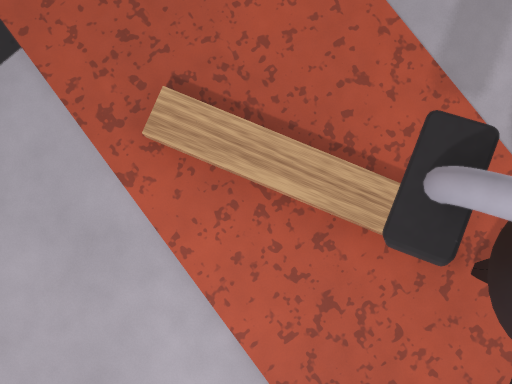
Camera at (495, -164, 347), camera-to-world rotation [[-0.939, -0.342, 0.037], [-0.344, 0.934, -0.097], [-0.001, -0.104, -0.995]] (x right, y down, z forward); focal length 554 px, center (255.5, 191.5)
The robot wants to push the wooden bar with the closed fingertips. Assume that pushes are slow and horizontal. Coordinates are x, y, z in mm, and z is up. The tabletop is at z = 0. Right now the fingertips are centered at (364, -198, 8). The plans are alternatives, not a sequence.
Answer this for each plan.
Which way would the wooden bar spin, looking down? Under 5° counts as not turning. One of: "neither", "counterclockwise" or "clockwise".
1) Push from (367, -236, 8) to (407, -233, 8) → neither
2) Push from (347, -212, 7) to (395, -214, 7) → neither
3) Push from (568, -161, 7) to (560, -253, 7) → clockwise
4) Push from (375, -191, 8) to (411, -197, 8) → neither
